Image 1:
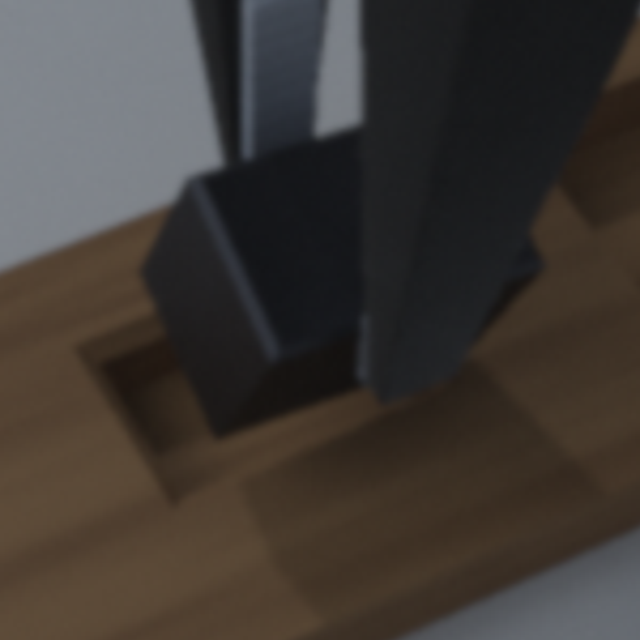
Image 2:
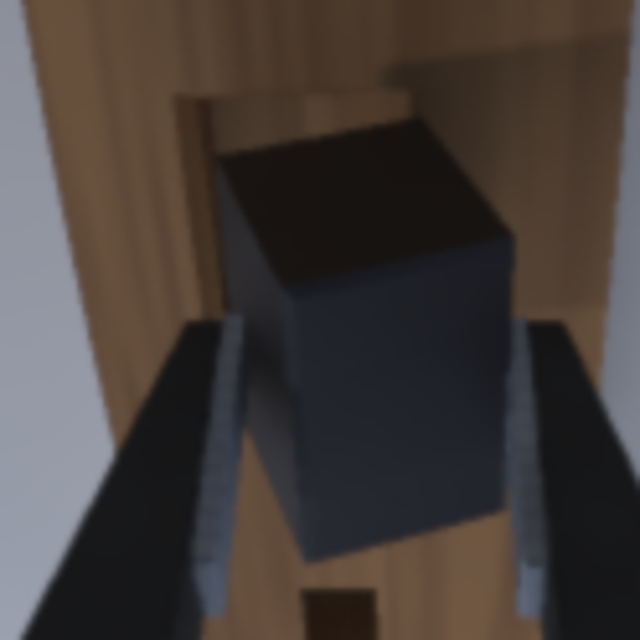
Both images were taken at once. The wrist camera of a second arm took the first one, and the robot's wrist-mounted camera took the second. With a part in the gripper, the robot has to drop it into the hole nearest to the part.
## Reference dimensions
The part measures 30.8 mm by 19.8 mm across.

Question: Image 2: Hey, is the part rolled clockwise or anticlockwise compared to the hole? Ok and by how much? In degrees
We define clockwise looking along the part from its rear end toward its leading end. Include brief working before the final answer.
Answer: Across its leading end, its midline runs from (234, 289) to (412, 251)
Matched to the hole, that would run from (234, 290) to (412, 249)
So it's rolled about 1° clockwise
So: clockwise, 1°
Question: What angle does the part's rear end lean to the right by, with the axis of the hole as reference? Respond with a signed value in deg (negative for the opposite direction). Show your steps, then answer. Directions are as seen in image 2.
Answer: Leading end at (324, 270)
20 mm back along its center line: (394, 392)
If it were straight, that would be at (315, 419)
The difference has a component of 76.6 px to the right
At about 11.57 px/mm, that's 76.6 / 11.57 = 6.6 mm
Its rear end leans asin(6.6 / 20) = 19° that way, so its leading end points to the left
So: 19
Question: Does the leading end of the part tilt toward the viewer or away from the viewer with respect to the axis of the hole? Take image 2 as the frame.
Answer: away
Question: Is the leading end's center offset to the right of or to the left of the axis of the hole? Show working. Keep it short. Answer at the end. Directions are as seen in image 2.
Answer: Leading end at (324, 270), hole at (307, 232)
Gap along the axis ≈ 9.4 mm
Pushed straight in, it lands at (329, 210)
Its miss has a component of 19.6 px to the right
Scale that way ≈ 9.73 px/mm
Offset = 19.6 / 9.73 = 2.0 mm
So: right
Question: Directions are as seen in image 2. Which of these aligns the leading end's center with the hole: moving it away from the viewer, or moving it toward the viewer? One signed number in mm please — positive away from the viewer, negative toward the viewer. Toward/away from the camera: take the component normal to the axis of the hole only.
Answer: 3.2
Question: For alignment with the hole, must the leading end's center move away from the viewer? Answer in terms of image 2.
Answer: yes
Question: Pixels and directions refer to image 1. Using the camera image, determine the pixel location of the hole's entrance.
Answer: (267, 364)
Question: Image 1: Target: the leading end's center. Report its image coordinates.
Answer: (304, 315)
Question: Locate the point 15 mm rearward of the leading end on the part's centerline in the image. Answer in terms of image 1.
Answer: (346, 255)
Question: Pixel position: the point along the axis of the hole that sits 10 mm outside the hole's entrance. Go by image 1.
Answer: (269, 306)
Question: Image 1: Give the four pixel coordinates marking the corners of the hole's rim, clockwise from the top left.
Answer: (96, 352), (347, 249), (439, 377), (182, 488)
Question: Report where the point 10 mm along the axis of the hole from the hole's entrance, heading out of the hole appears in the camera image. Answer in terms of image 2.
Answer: (302, 297)
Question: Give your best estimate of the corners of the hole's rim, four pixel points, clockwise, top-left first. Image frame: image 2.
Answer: (193, 108), (403, 104), (409, 342), (224, 344)
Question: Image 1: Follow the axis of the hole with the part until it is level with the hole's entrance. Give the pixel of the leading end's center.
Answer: (301, 370)
